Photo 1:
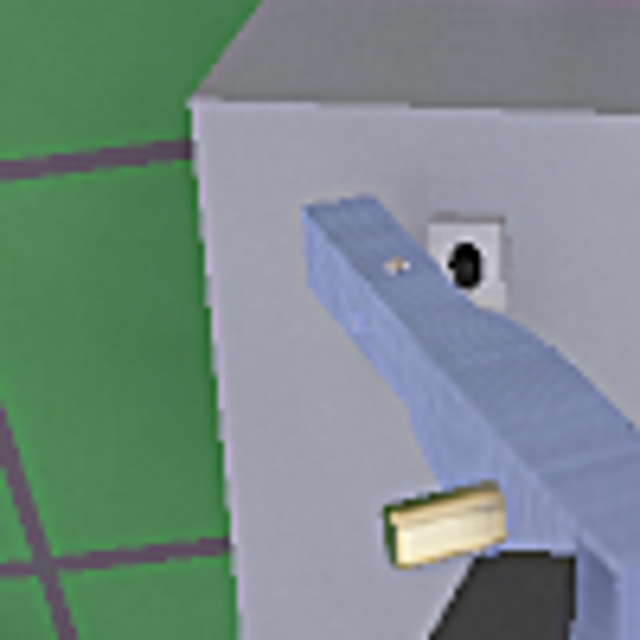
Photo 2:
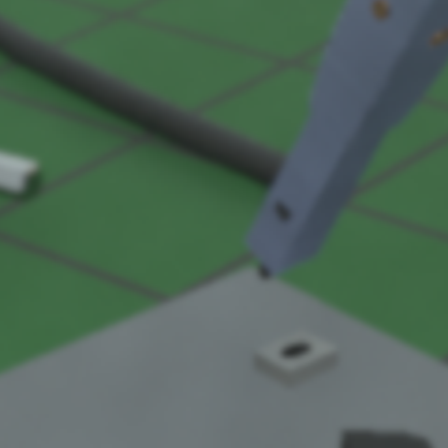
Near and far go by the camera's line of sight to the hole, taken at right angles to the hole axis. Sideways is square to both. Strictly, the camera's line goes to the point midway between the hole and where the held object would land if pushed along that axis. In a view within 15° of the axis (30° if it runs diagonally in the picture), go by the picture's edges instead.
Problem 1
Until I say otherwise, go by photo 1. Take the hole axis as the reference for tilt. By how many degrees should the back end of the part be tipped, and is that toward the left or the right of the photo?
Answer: 27°, toward the left.

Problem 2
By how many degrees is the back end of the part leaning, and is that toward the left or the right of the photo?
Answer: 27°, toward the right.

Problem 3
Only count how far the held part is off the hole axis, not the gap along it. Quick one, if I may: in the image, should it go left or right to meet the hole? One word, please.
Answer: right
